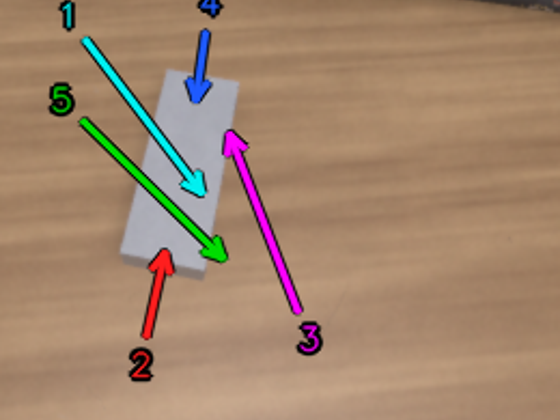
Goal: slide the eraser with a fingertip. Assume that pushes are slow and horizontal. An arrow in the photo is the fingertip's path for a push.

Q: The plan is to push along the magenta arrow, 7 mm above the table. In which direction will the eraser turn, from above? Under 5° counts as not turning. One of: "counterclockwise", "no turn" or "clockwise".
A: counterclockwise
